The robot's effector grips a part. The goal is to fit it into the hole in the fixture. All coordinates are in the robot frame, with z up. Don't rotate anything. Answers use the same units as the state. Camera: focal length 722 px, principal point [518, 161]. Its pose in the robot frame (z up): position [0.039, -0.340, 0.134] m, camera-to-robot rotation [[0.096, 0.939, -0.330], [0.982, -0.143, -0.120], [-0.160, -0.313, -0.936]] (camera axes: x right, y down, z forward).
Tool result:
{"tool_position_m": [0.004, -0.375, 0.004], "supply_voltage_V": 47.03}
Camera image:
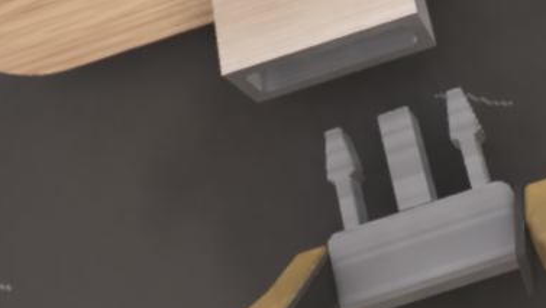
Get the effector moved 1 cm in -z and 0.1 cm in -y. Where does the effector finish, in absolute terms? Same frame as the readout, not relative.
[0.004, -0.376, -0.006]
